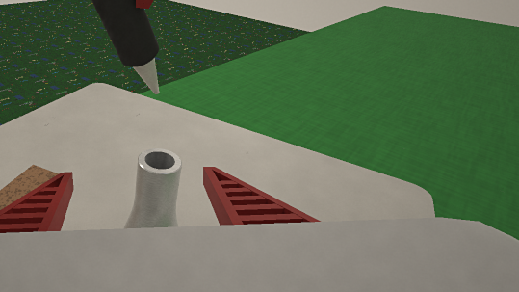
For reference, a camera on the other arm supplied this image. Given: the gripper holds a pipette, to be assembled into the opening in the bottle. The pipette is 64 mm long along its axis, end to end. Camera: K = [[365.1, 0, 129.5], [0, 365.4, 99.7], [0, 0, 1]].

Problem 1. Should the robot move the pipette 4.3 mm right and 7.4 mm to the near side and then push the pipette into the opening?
No. Swing the pipette's back end 21 degrees right and 21 degrees to the far side, pivoting on its tip. Then make that move, and guide it straight in.
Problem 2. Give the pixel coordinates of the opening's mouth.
[159, 160]
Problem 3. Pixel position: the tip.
[156, 92]
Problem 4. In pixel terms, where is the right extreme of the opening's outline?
[175, 161]
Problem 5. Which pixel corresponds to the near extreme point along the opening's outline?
[159, 169]
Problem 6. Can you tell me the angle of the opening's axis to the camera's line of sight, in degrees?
56 degrees
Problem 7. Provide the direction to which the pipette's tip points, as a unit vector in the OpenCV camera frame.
[0.35, 0.69, 0.64]
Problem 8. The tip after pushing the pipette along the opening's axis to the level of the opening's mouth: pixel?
[151, 149]
